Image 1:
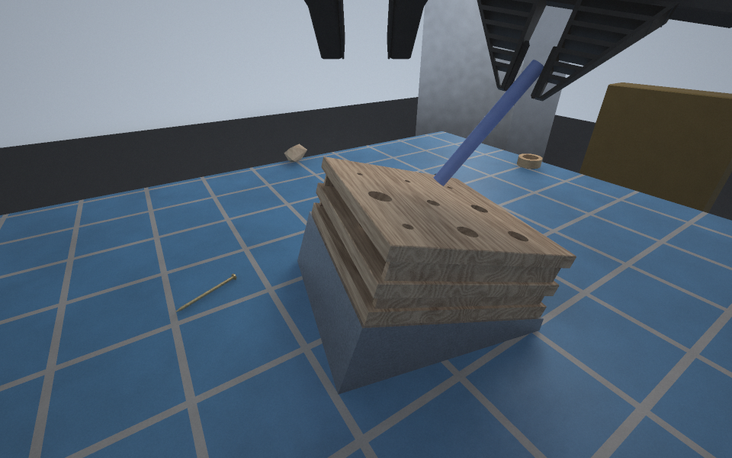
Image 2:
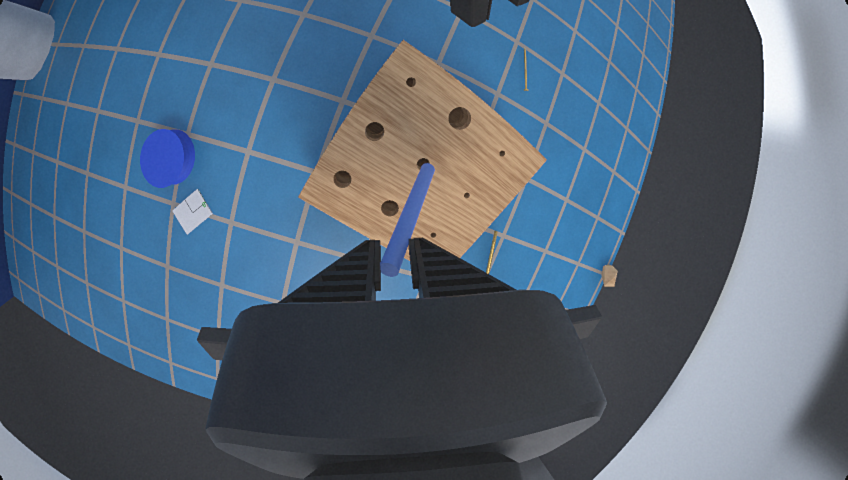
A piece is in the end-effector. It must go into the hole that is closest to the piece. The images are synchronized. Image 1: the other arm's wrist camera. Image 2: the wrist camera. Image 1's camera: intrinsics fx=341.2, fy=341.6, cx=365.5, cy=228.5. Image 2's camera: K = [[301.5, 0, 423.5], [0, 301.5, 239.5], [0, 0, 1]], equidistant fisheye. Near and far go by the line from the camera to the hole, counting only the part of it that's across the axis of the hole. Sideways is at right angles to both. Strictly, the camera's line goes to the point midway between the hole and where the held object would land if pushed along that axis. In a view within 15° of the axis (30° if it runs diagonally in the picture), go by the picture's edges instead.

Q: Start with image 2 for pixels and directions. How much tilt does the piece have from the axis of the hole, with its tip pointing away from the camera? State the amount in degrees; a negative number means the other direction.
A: -6
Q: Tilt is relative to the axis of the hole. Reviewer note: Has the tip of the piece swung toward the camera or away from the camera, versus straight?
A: The tip has swung 6° toward the camera.
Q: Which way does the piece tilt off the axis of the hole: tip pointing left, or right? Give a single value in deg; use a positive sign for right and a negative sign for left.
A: 21
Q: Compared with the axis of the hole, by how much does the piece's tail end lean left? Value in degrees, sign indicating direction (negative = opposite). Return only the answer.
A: 21
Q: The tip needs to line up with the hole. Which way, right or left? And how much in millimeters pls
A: 1.4 mm left
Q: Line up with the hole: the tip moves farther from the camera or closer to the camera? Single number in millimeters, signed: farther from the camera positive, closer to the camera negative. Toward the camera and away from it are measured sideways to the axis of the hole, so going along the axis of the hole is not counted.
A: 0.4
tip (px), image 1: [438, 181]
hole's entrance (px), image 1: [433, 202]
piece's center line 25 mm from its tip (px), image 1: [470, 145]
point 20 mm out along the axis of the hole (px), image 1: [445, 169]
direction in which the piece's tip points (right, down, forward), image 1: [-0.60, 0.73, 0.33]
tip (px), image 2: [427, 169]
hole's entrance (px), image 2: [423, 164]
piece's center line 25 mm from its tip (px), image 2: [417, 195]
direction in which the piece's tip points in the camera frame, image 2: [0.20, -0.67, 0.71]
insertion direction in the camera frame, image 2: [-0.11, -0.51, 0.85]
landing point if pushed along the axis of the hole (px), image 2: [425, 162]
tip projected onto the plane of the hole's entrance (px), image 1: [430, 202]
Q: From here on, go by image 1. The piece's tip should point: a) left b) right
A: b
